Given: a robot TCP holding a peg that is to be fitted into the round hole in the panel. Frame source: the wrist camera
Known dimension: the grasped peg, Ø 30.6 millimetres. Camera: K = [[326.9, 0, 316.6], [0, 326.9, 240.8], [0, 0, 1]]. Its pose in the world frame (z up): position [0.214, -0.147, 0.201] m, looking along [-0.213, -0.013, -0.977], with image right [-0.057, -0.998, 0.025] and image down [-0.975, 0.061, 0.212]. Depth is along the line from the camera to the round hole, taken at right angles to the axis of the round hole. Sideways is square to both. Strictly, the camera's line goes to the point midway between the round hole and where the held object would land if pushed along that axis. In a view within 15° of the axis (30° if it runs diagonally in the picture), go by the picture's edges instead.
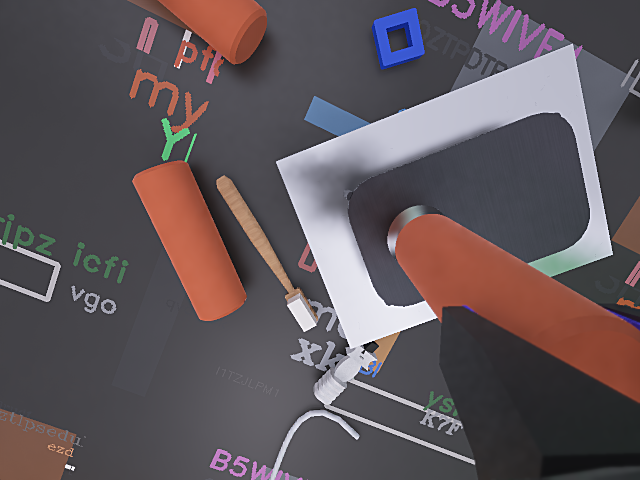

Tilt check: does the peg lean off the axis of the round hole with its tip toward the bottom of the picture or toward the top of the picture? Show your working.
Tip at (427, 245)
50 mm back along its center line: (482, 295)
If it were straight, that would be at (484, 281)
The difference has a component of 13.4 px toward the bottom of the picture
At about 3.25 px/mm, that's 13.4 / 3.25 = 4.1 mm
Its back end leans asin(4.1 / 50) = 5° that way, so its tip points toward the top of the picture
So: Up
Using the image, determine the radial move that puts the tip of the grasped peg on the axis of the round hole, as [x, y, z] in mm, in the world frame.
[-0.1, -2.3, 0.0]
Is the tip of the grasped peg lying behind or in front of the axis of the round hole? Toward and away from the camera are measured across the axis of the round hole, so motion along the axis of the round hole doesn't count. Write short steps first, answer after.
Tip at (427, 245), round hole at (420, 237)
Gap along the axis ≈ 16.4 mm
Pushed straight in, it lands at (415, 238)
Its miss has a component of 3.6 px toward the viewer
Scale that way ≈ 1.88 px/mm
Offset = 3.6 / 1.88 = 1.9 mm
So: In front
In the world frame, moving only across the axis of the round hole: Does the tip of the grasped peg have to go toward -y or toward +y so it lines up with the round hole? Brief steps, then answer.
Move toward the bottom of the picture ≈ -1.2 mm, along [-0.82, 0.57, 0.00]
Move away from the viewer ≈ 1.9 mm, along [-0.57, -0.82, 0.00]
y: -1.2 × 0.57 + 1.9 × -0.82 = -2.2 mm
So: -y
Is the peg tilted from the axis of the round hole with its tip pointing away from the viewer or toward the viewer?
Toward
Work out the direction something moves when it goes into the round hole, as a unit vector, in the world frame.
[0.00, 0.00, -1.00]
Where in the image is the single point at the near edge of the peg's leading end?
(403, 231)
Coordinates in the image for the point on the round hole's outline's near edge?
(393, 221)
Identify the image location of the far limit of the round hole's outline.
(446, 254)
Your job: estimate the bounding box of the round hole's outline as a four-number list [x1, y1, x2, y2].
[387, 205, 452, 269]
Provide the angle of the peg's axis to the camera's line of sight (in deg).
27 degrees
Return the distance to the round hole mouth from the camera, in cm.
17.4 cm
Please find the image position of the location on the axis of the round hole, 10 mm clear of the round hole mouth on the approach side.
(426, 242)
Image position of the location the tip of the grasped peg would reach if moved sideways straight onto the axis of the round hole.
(431, 245)
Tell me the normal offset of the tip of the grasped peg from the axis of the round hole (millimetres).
2.3 mm
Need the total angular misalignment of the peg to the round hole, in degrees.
6 degrees
